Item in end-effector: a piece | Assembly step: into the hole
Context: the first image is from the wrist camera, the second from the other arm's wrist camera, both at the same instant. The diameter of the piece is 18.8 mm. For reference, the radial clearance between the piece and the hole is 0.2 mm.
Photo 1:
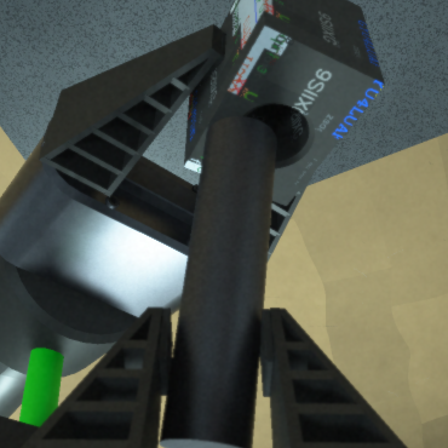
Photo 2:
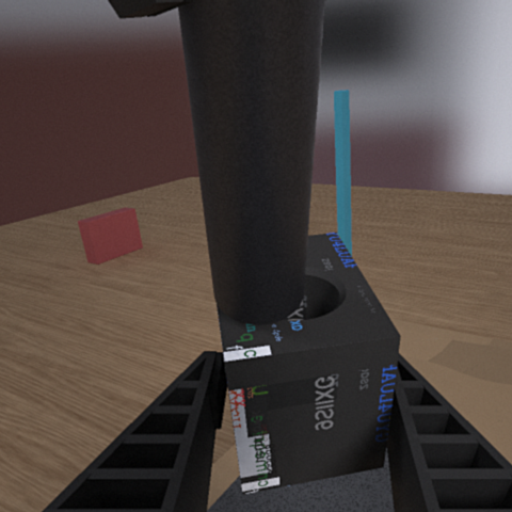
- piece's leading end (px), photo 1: (241, 141)
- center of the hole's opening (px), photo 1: (273, 137)
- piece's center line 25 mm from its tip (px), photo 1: (231, 221)
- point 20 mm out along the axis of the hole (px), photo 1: (277, 187)
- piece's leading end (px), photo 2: (259, 290)
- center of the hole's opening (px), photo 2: (296, 291)
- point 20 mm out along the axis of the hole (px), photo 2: (294, 205)
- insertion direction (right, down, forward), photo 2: [0.01, 0.81, 0.59]
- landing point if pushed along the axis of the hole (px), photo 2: (260, 303)
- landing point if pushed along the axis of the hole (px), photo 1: (241, 133)
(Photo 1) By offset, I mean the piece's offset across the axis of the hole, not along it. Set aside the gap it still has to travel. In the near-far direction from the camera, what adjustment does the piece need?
Move it farther from the camera.
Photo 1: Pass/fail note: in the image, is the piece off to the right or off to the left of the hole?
Off to the left
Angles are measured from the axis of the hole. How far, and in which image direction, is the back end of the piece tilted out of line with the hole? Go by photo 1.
7° to the left
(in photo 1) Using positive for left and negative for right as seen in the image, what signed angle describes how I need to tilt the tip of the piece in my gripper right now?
7°
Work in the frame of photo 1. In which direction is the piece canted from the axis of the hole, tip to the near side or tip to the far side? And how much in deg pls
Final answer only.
near side, 12 deg
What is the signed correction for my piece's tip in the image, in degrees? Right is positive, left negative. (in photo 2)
3°
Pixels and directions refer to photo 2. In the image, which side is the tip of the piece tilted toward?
Left
